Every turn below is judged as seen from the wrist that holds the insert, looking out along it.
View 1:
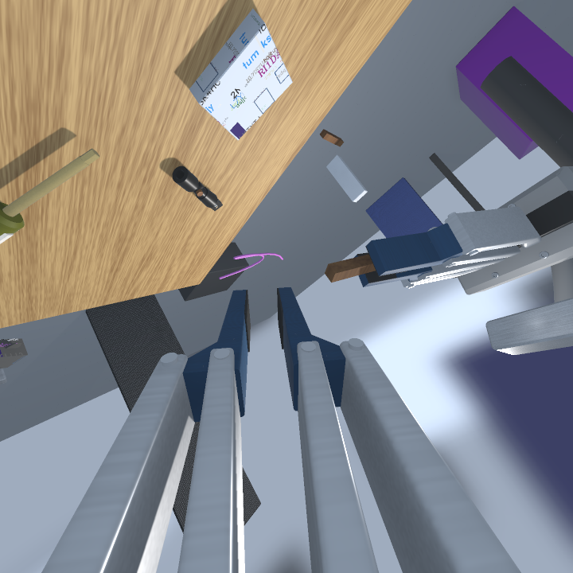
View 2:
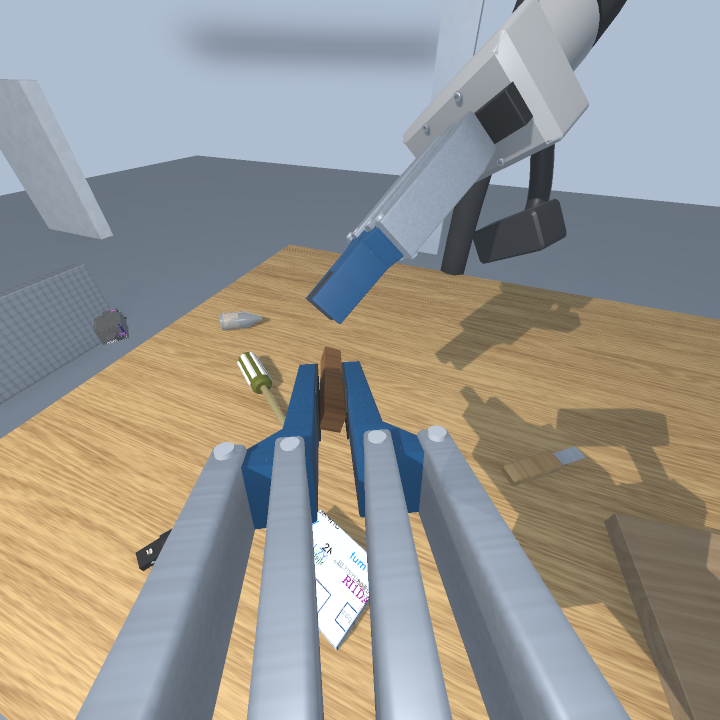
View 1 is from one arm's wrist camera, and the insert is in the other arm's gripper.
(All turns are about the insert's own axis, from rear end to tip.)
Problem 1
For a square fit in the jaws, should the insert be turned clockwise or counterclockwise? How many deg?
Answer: Counterclockwise, 18 deg

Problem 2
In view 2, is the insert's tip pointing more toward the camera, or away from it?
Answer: Away

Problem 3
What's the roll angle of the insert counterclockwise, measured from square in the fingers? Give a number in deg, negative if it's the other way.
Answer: -18
